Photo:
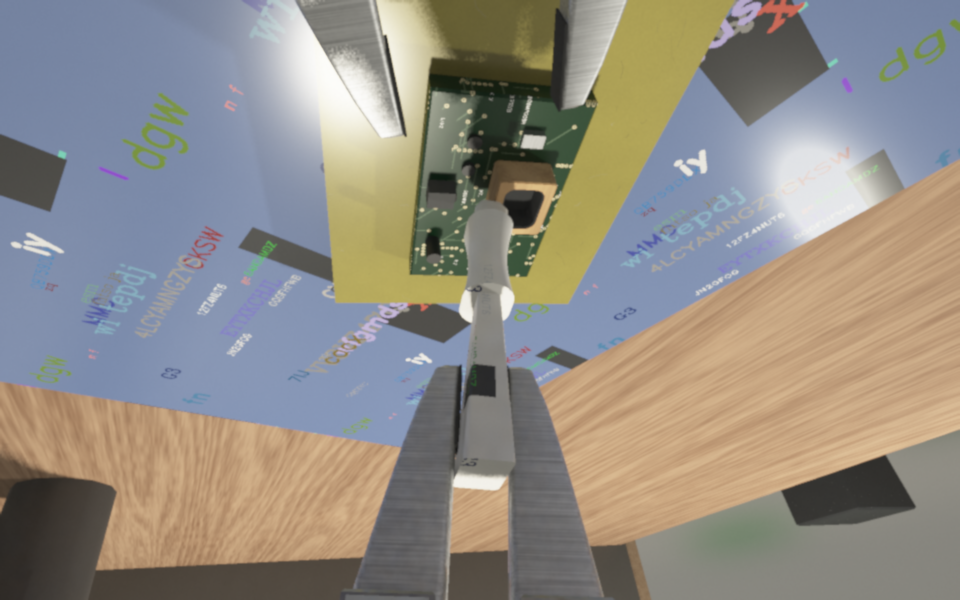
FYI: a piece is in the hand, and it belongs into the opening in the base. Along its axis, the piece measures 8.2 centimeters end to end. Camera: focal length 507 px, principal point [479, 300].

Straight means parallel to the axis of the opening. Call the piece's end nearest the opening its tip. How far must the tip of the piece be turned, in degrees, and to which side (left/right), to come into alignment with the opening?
8 degrees, left
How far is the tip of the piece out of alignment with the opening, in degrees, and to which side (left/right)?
8 degrees, right
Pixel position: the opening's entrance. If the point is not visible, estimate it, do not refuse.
[520, 210]
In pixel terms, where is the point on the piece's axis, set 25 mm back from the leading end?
[487, 274]
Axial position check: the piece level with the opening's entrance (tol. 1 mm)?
Yes
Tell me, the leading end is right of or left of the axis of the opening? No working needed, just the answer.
Left
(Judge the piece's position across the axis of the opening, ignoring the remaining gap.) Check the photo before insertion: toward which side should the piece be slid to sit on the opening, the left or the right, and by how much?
The right, 10.1 mm
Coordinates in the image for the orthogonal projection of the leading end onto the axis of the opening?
[521, 212]
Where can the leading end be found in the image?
[488, 212]
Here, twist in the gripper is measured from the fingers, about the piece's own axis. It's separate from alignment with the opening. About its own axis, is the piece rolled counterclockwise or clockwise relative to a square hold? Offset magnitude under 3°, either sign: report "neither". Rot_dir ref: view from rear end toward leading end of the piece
Clockwise
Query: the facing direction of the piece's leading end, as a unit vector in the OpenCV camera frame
[0.03, -0.80, 0.60]
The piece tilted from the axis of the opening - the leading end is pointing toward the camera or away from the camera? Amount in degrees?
3° away
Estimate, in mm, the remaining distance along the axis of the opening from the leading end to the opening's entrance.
0.9 mm
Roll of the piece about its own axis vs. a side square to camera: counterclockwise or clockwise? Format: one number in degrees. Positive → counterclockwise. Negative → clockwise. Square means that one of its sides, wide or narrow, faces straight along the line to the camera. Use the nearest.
-9
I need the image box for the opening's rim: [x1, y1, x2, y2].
[497, 190, 545, 228]
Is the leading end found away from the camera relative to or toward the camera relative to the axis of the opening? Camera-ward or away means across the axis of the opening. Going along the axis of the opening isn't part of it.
Toward
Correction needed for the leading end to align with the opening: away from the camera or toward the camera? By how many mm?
2.9 mm away
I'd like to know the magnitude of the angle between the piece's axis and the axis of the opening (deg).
9
